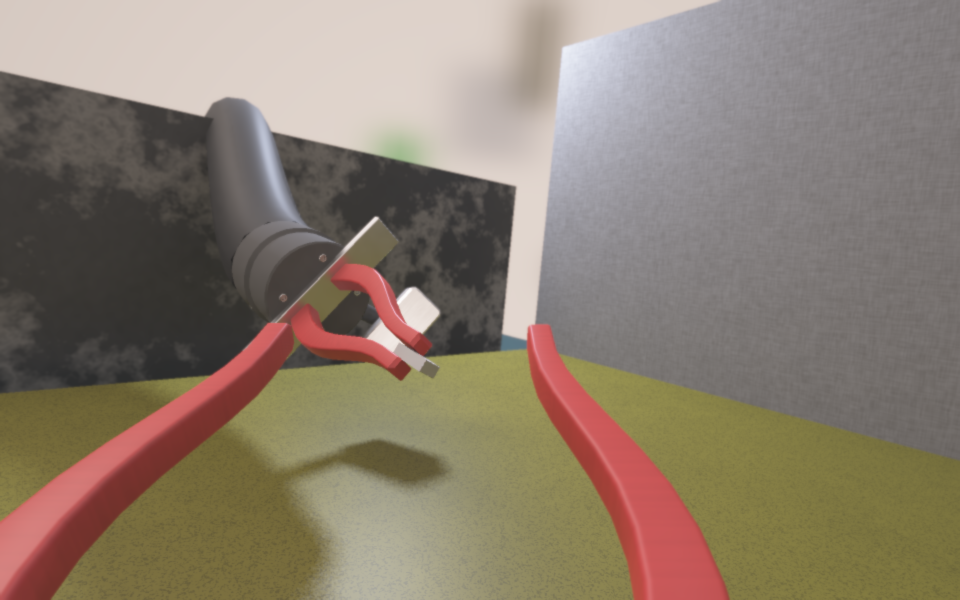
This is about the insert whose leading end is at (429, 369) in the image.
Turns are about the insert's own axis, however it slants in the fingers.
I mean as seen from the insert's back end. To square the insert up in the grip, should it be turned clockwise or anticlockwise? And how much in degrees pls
13° anticlockwise
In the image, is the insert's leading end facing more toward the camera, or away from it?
toward
